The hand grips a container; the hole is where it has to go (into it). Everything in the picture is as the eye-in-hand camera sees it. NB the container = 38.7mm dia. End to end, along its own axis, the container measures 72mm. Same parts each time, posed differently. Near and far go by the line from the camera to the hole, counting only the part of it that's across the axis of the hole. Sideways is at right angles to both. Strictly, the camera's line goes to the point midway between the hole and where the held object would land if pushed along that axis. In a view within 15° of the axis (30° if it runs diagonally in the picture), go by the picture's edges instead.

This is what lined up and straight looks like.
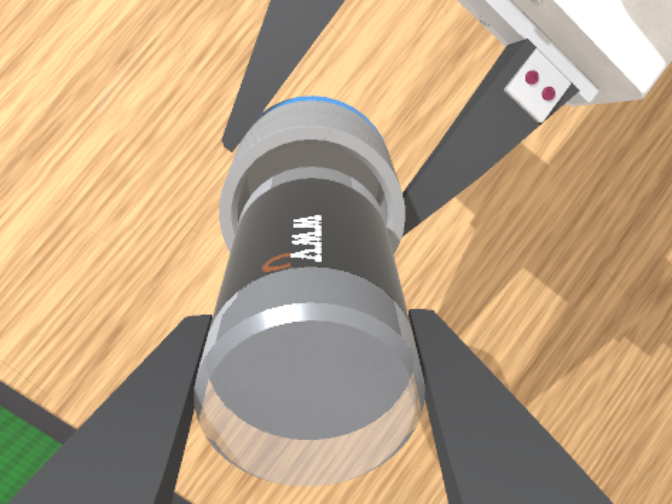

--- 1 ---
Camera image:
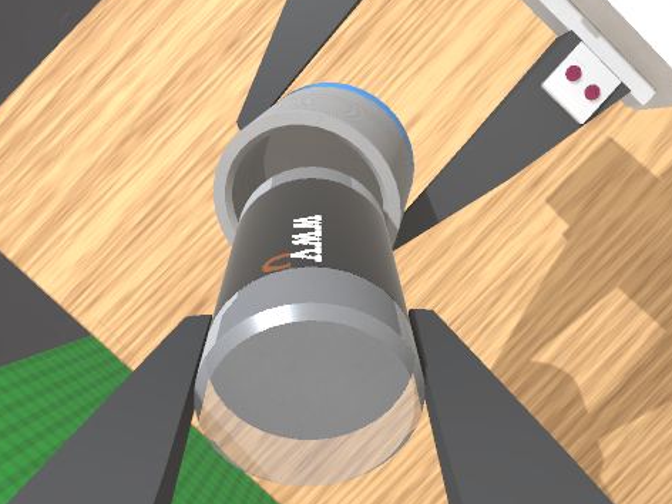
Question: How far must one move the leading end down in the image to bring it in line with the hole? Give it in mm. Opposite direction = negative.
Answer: -5
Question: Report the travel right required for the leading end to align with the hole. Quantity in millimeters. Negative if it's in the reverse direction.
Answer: -3
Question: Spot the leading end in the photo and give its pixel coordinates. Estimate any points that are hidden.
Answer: (313, 234)
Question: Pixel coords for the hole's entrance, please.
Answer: (305, 207)

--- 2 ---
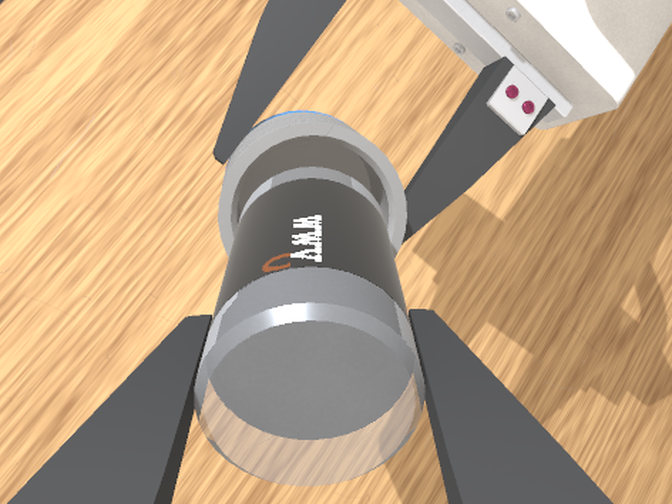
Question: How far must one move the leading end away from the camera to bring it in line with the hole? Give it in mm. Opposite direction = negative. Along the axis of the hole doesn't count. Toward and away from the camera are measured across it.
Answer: -2
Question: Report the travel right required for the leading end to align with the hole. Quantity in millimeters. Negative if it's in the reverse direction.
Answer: 2
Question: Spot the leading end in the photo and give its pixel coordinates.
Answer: (313, 234)
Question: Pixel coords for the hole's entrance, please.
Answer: (315, 218)

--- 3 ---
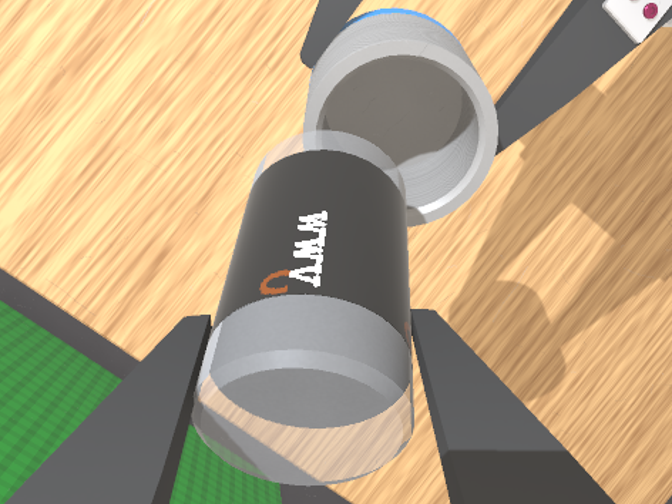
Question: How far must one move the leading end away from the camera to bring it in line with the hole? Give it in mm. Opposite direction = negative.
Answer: -8
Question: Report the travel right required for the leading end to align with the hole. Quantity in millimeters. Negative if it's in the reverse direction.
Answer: 19
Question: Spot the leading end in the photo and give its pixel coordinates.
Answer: (330, 194)
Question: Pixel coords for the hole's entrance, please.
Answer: (401, 142)

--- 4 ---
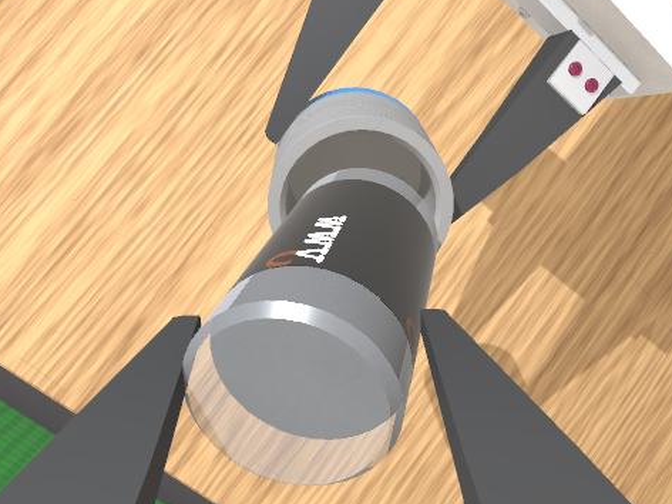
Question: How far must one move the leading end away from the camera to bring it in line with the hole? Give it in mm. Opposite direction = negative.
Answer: -3
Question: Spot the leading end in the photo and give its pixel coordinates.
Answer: (365, 236)
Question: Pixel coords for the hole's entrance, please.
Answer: (362, 210)

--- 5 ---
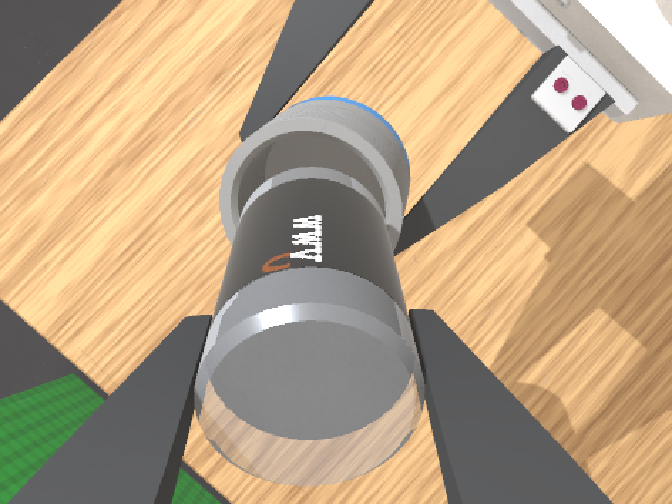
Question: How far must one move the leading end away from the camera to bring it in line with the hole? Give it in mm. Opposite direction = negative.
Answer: -1
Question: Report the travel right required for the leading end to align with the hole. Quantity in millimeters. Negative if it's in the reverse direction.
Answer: -4
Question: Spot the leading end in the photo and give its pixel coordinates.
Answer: (313, 234)
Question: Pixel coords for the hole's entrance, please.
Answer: (310, 212)

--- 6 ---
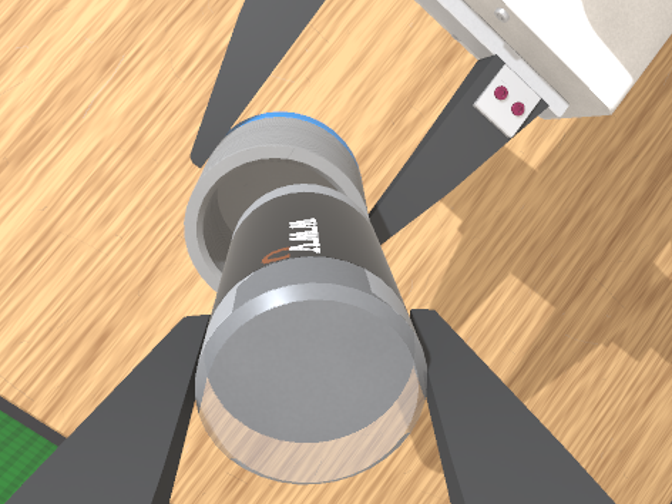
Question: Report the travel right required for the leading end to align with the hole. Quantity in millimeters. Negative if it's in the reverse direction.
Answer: -8
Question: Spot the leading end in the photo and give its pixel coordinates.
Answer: (305, 253)
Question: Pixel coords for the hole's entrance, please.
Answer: (279, 235)

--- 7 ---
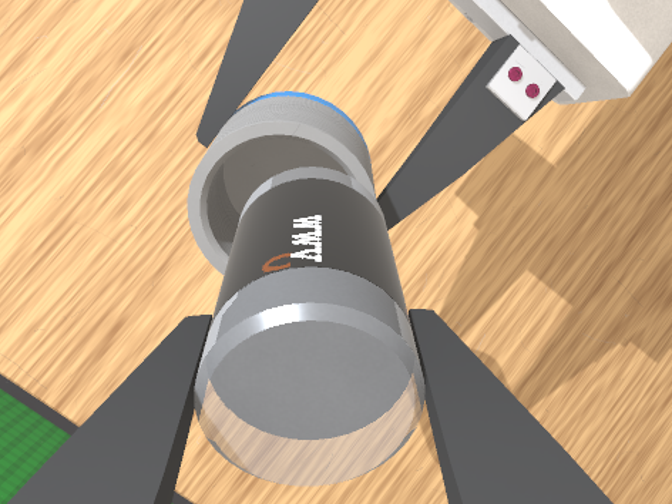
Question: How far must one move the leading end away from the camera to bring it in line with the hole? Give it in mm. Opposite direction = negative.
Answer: 0
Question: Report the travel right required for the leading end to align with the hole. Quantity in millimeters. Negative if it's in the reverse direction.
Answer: -9
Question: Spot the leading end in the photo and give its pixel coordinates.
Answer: (313, 234)
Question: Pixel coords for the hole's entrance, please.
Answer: (283, 215)
